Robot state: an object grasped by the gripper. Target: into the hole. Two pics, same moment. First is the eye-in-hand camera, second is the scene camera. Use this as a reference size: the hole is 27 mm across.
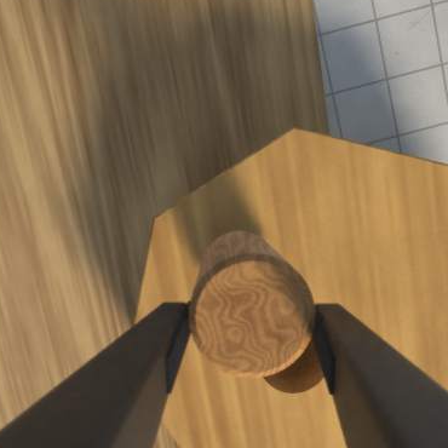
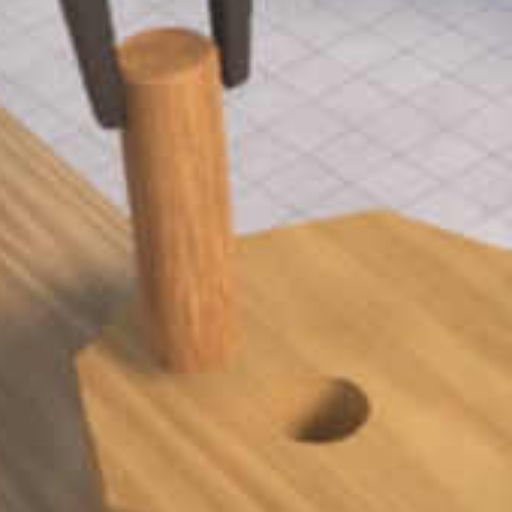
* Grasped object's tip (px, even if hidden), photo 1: [239, 268]
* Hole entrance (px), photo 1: [293, 359]
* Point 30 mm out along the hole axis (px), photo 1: [301, 386]
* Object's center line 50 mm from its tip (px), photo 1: [244, 288]
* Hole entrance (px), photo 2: [319, 409]
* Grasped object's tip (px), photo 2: [195, 346]
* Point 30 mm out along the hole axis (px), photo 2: [313, 323]
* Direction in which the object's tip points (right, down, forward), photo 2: [0.07, 0.77, 0.64]
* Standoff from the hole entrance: 4.6 mm
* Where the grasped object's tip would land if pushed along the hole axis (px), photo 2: [197, 359]
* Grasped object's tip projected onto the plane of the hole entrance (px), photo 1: [239, 266]
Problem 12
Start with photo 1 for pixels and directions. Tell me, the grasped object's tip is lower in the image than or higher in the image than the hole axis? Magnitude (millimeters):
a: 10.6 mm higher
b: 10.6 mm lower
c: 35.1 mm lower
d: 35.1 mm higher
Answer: d
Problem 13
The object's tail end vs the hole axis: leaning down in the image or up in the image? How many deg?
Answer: Up, 2 deg
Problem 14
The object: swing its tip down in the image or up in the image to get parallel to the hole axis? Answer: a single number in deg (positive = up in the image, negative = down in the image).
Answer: 2
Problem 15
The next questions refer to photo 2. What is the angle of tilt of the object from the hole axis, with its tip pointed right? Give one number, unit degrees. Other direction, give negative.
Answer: 0
